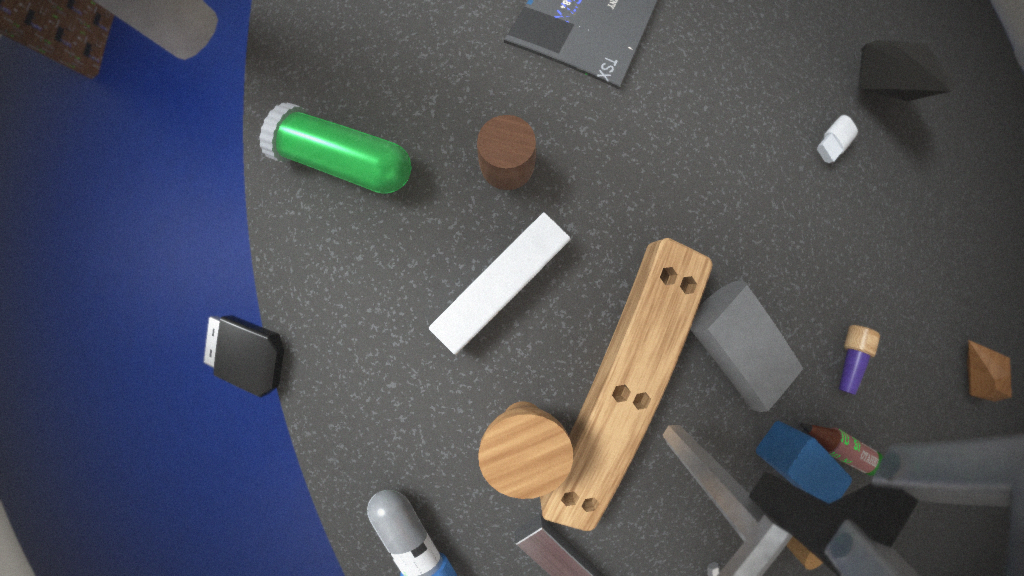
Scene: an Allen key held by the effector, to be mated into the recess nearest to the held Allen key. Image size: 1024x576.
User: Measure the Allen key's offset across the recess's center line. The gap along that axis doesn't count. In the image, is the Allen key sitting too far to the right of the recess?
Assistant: Yes

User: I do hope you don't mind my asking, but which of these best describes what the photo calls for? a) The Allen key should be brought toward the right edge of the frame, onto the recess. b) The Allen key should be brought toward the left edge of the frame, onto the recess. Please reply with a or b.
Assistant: b

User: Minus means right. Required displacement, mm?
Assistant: 0.9 mm

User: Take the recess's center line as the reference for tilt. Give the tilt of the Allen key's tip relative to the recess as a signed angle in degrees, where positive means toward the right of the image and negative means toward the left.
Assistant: +5.8°

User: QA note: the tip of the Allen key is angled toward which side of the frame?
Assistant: Right

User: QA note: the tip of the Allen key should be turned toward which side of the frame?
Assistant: Left

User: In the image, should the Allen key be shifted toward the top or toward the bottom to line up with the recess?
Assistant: Toward the top

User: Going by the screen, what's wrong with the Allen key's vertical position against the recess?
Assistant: It's low

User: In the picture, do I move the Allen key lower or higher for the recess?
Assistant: Move it higher in the picture.

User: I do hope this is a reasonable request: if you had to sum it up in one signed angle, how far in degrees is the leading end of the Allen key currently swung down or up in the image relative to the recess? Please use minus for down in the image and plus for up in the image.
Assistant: -2.1°

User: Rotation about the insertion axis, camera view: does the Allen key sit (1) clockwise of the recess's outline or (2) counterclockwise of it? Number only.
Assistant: 1

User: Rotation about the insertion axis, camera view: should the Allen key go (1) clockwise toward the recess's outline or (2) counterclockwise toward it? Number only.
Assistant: 2
